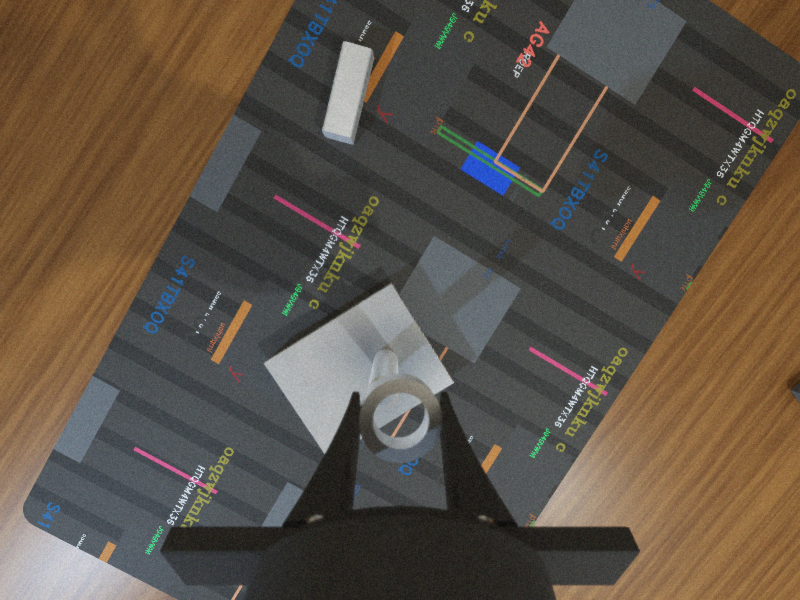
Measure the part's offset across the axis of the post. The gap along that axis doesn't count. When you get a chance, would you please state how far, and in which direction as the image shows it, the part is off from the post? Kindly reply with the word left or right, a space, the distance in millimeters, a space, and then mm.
right 6.3 mm
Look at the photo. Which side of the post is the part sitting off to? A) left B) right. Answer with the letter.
B
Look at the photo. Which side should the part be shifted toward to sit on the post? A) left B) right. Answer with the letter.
A
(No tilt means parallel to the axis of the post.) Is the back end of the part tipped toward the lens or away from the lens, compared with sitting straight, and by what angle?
Toward the lens, 5°
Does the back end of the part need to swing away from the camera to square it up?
Yes
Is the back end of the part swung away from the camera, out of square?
No
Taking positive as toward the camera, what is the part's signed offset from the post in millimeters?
+1.4 mm
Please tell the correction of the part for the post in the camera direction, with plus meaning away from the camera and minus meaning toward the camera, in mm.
+1.4 mm
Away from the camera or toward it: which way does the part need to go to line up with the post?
away
